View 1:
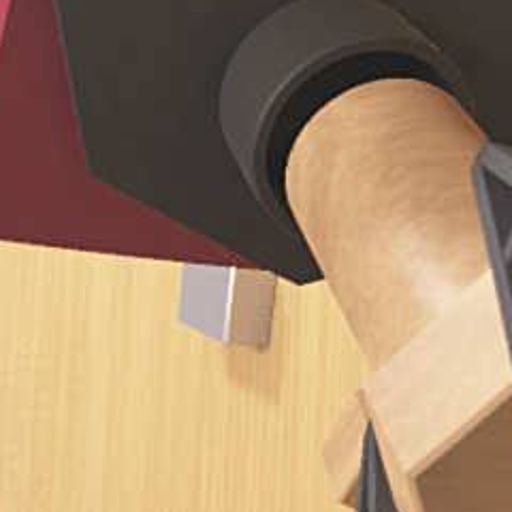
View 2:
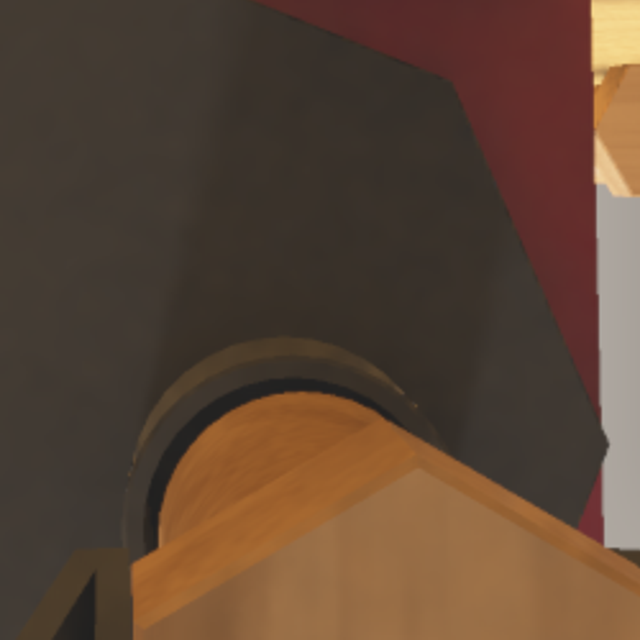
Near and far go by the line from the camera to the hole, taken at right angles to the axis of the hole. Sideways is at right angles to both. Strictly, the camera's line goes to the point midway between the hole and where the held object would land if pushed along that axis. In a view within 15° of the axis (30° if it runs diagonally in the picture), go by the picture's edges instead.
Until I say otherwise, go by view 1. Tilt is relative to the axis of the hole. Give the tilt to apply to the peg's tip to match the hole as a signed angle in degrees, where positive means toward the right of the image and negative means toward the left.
-3°

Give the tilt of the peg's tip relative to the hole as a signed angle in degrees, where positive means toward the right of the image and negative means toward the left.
+3°

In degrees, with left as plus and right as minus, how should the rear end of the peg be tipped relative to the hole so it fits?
-3°
